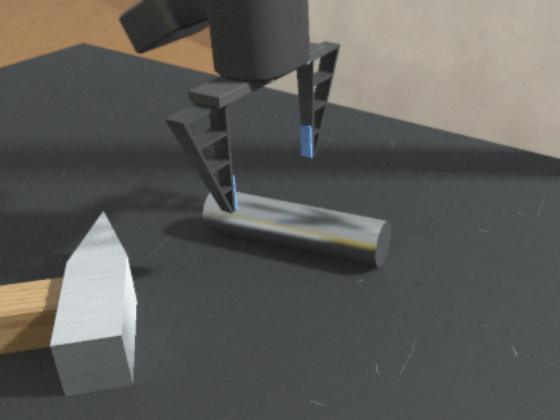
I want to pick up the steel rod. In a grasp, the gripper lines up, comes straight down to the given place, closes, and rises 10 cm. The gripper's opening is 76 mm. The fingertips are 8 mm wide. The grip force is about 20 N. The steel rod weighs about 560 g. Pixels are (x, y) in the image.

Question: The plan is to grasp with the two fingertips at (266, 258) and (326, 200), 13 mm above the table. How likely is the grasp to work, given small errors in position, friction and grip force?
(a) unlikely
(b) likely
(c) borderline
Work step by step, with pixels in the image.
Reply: Way in: clear.
The fingers overlap it by 15 mm from their tips.
Width at the pads: 28 mm
Once gripped, the pads press on it head-on.
Weight: about 560 g
Center of mass: (295, 226), 2 mm horizontally from the middle of where it's gripped
The pads can hold that.
Answer: b
